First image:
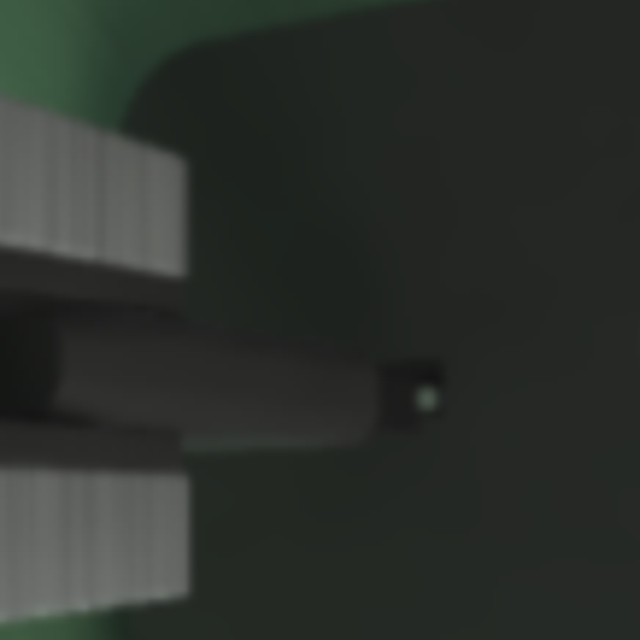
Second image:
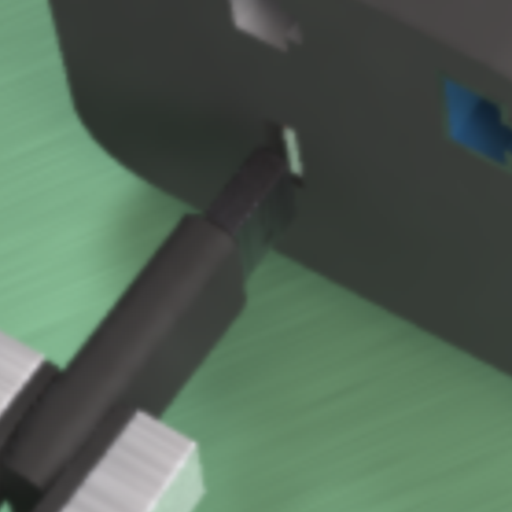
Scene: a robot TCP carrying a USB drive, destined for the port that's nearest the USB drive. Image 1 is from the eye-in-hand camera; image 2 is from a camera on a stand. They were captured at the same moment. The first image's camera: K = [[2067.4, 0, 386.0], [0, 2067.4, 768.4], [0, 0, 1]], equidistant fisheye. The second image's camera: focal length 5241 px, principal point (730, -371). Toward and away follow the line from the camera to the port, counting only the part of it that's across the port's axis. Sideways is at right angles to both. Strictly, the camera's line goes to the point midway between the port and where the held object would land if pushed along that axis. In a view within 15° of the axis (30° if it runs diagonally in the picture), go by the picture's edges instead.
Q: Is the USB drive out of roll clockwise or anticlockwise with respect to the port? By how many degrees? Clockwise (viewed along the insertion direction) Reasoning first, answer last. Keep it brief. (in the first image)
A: Across its leading end, its midline runs from (354, 380) to (355, 437)
Matched to the port, that would run from (353, 381) to (356, 437)
So it's rolled about 2° clockwise
=> 2° clockwise

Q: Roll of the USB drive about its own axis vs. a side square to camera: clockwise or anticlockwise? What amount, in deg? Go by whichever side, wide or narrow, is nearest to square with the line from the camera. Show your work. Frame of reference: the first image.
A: Across its leading end, its midline runs from (354, 380) to (355, 437)
Square to the camera, that would run from (358, 381) to (351, 437)
So it's rolled about 8° anticlockwise
=> 8° anticlockwise

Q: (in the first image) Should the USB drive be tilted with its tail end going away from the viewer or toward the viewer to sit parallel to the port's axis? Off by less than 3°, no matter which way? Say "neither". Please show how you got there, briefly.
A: If it were straight, the USB drive would be seen about 29° from end-on
It's seen about 29° from end-on
Its tail end leans 29 - 29 = 0°
=> neither
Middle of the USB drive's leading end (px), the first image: (354, 409)
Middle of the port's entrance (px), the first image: (375, 391)
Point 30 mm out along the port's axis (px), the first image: (165, 366)
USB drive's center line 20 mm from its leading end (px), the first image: (219, 393)
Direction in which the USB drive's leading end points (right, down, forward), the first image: [0.47, -0.10, 0.88]
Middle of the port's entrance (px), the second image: (282, 152)
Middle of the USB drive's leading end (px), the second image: (278, 179)
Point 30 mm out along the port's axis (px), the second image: (128, 351)
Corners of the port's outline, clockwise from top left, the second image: (259, 114), (294, 132), (304, 190), (270, 172)
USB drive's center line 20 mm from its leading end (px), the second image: (176, 311)
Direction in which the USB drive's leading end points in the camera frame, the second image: [0.53, -0.68, 0.51]
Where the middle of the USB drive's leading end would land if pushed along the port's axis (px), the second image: (293, 159)
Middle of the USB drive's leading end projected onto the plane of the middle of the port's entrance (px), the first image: (373, 411)

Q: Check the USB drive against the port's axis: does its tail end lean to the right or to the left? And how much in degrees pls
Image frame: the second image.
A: 0°
